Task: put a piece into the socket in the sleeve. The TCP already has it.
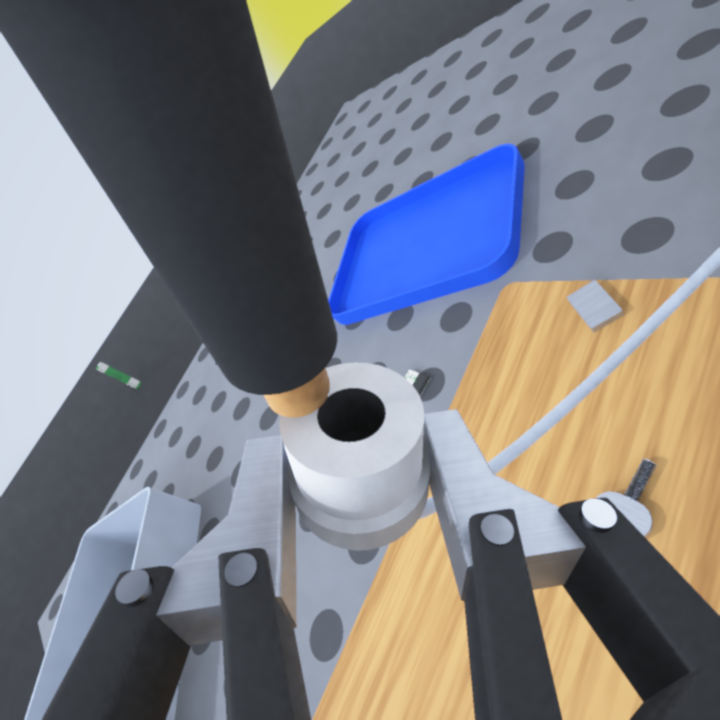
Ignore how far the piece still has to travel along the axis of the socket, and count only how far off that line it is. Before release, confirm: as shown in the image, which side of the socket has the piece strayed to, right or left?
Left
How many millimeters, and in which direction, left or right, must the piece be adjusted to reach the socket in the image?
7.9 mm, right
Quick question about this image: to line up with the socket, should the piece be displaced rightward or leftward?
It should be displaced rightward.
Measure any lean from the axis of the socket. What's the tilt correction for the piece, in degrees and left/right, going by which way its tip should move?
5° left
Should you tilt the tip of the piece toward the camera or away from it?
toward
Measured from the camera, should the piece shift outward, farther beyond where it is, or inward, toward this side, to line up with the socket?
Inward
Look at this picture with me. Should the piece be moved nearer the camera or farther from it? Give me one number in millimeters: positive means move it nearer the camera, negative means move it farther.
+6.4 mm
